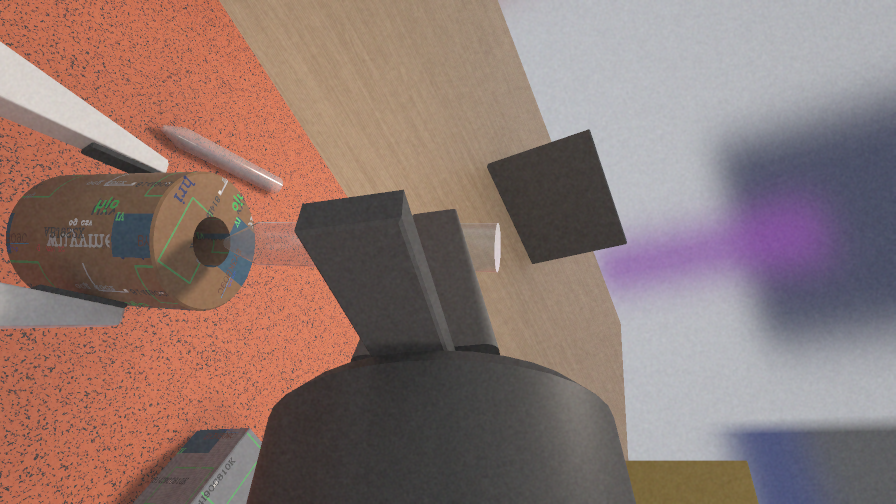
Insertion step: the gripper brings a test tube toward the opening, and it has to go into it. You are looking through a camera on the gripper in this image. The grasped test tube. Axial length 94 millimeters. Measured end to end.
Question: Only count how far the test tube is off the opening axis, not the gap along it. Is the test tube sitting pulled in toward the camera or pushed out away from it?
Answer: Pushed out away from the camera, 1.3 mm.
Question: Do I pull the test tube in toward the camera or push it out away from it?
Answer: Pull it in toward the camera, 1.3 mm.
